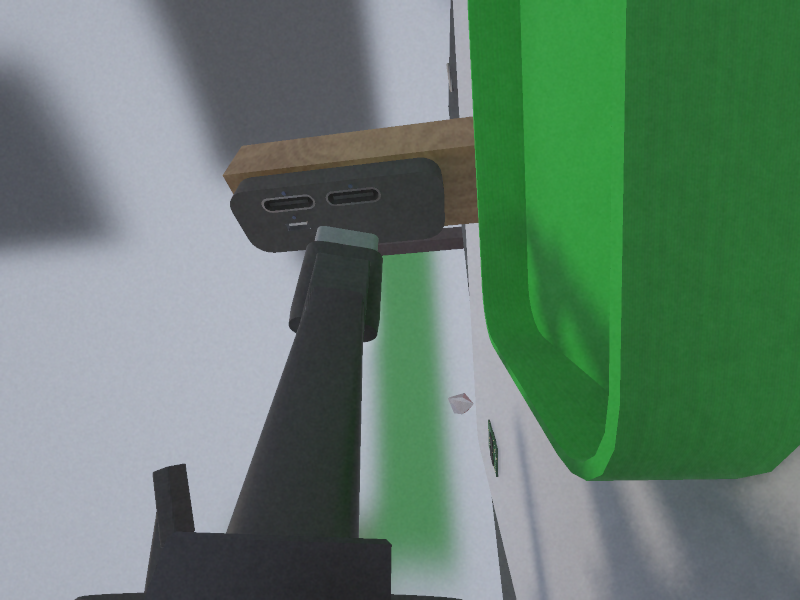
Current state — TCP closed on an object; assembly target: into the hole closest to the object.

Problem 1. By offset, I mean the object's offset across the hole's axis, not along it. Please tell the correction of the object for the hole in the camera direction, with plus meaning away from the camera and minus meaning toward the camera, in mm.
+5.4 mm
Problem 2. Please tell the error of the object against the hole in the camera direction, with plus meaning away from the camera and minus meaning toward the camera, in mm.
-5.4 mm
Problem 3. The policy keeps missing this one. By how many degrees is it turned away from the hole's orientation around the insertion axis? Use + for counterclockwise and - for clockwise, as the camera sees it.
-19°
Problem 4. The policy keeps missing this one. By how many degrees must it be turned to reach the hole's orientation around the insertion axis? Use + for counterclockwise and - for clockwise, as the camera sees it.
19°
